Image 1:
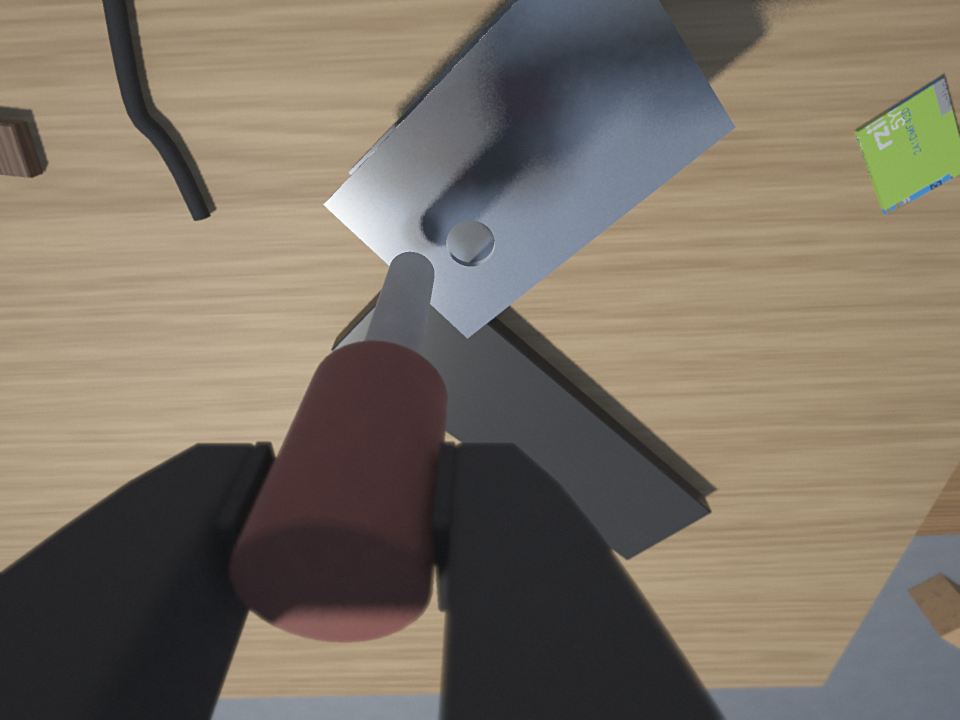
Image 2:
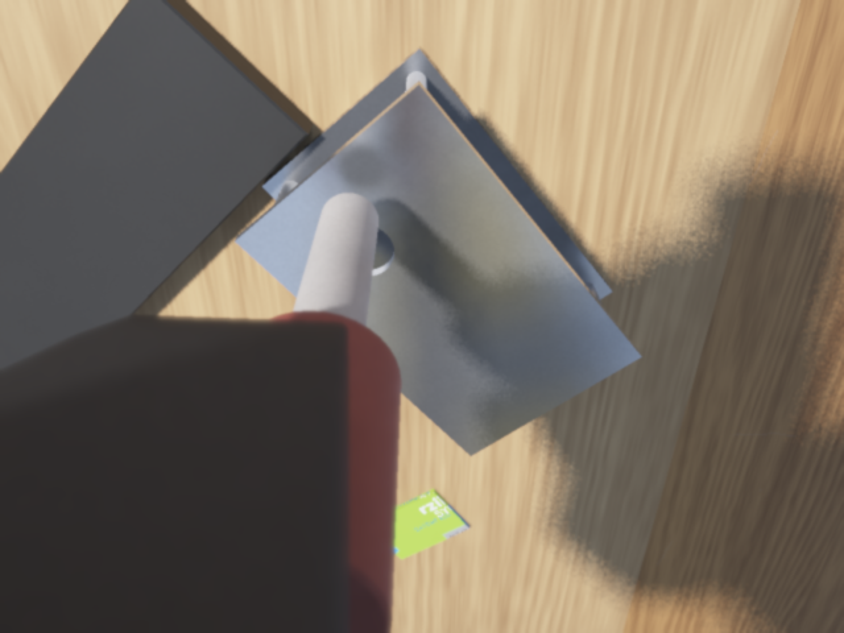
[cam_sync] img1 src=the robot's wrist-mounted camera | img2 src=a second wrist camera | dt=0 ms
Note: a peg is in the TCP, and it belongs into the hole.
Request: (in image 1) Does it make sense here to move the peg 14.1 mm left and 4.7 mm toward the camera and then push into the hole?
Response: Not yet. That move goes the wrong way. Shift the peg 14.1 mm right and 4.7 mm toward the camera. Then guide it straight in.
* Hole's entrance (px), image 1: (470, 244)
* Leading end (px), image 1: (411, 273)
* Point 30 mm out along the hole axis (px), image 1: (468, 293)
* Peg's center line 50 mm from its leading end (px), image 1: (381, 392)
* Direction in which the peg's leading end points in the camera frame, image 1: [0.00, -0.55, 0.84]
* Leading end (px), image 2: (349, 219)
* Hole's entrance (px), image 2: (365, 251)
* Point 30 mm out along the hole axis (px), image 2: (355, 324)
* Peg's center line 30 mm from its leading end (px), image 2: (333, 298)
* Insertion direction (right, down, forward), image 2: [0.00, -0.55, 0.84]
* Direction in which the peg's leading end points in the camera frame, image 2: [0.00, -0.55, 0.84]
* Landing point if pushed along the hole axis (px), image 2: (355, 191)
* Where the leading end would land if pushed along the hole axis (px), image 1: (417, 251)
